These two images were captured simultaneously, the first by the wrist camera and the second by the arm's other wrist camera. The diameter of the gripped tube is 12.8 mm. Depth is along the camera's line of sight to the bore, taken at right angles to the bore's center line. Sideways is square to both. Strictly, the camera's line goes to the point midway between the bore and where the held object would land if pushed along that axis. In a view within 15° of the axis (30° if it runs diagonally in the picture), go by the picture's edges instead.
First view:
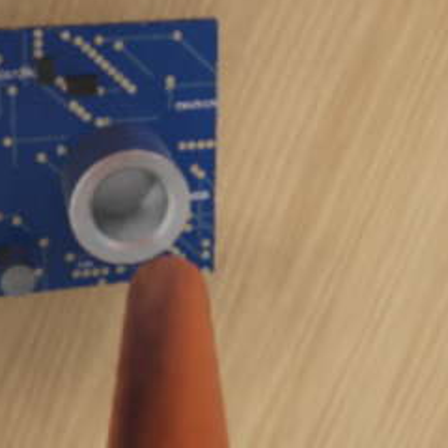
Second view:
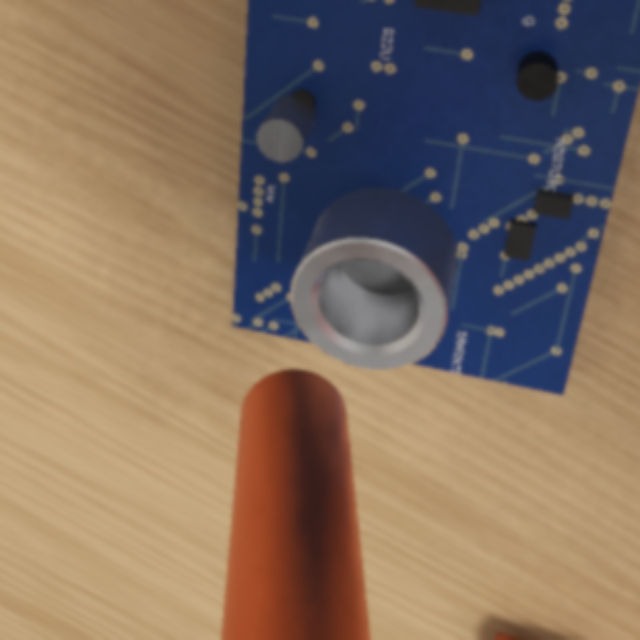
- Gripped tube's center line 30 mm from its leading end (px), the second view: (295, 588)
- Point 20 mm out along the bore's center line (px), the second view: (337, 404)
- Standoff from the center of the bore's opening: 21.7 mm
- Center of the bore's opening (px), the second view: (367, 307)
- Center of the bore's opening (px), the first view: (131, 208)
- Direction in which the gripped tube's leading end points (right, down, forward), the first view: [0.00, 0.00, 1.00]
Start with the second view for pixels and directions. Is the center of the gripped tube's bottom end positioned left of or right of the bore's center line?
Left
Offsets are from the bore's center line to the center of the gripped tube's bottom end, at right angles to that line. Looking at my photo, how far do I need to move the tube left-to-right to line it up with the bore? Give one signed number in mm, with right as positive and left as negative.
+4.5 mm
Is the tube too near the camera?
No
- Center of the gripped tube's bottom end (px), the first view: (168, 296)
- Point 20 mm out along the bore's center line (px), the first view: (154, 263)
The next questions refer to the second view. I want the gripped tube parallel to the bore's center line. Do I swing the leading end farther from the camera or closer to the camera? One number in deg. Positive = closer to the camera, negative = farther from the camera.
15
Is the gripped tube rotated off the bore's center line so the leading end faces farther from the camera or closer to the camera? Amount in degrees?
Farther, 15°
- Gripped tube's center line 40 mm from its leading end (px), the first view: (168, 409)
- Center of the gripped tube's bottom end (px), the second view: (293, 417)
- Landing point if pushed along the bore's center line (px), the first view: (141, 233)
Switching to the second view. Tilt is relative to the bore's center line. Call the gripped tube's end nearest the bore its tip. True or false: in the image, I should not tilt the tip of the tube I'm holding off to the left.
True
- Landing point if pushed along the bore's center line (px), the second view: (331, 311)
